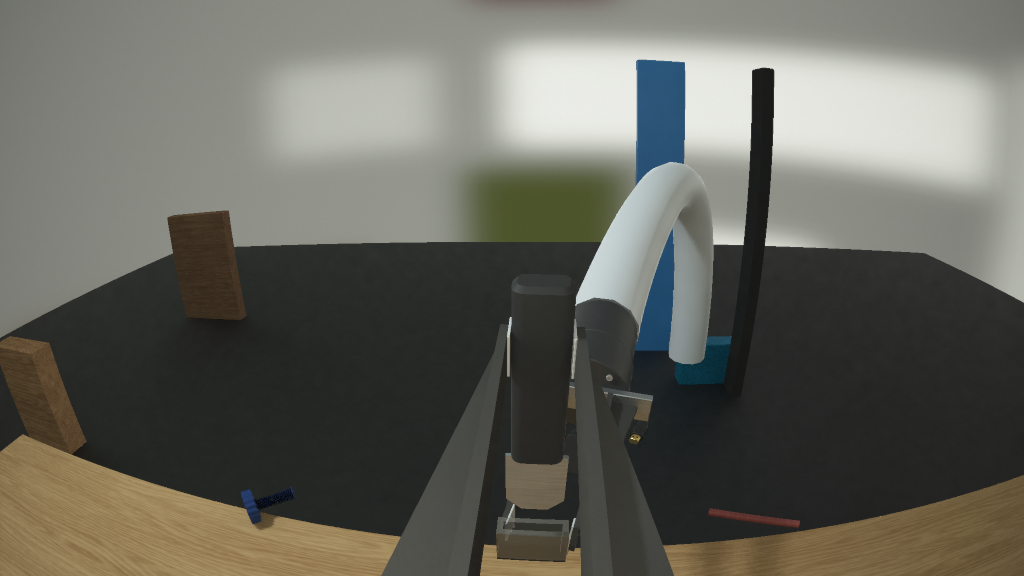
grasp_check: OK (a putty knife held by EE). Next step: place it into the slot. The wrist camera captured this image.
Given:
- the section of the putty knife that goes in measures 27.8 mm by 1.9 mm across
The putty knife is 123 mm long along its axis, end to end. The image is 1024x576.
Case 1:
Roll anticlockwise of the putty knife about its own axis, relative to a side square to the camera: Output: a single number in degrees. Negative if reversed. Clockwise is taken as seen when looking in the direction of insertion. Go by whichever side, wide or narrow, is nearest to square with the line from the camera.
0
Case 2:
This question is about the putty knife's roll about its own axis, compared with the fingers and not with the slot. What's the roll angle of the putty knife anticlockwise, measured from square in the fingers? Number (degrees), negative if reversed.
0
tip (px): (534, 508)
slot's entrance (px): (533, 526)
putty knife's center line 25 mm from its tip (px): (536, 475)
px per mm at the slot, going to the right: 1.9
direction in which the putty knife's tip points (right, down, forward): [0.00, 0.90, 0.44]
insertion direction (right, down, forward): [0.00, 0.90, 0.44]
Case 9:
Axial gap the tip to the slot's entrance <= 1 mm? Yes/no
no
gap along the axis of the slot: 17.8 mm
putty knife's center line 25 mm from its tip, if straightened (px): (536, 475)
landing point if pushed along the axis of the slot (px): (533, 528)
